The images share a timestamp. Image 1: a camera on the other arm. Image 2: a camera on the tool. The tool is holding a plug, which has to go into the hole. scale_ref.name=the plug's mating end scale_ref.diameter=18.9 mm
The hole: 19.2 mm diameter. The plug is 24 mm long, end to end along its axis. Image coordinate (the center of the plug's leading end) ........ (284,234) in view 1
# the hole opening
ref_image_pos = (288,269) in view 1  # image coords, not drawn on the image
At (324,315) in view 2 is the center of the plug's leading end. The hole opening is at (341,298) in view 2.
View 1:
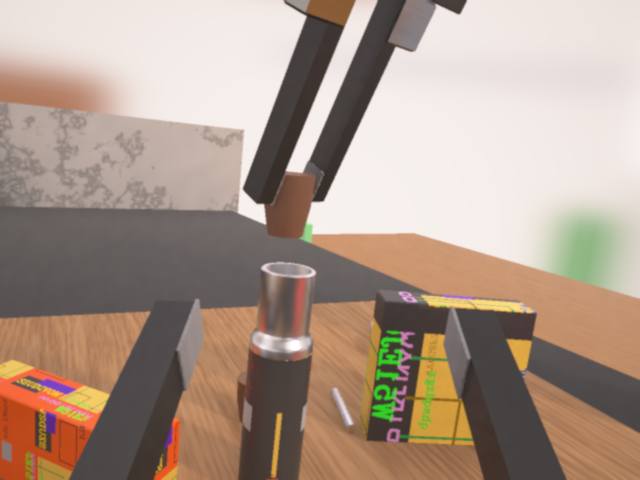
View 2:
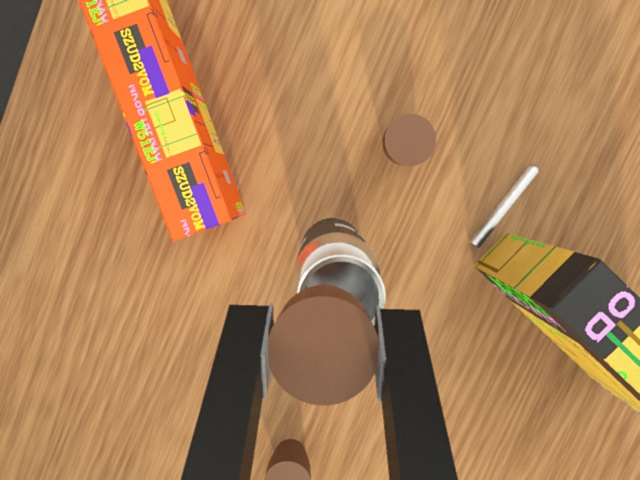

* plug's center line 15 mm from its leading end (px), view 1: (288,197)
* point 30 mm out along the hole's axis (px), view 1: (295,196)
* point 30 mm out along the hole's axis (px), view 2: (347,333)
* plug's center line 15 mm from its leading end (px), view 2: (323,335)
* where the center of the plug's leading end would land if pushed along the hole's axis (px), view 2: (323,300)
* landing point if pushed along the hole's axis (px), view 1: (281,270)
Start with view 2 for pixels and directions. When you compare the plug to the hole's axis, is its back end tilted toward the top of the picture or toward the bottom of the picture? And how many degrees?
0 deg
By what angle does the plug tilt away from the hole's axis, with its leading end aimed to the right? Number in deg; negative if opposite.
+1
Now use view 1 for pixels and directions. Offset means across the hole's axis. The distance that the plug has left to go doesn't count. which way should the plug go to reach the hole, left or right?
right
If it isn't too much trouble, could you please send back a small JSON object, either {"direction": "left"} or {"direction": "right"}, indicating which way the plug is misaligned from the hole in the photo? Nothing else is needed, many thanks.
{"direction": "left"}
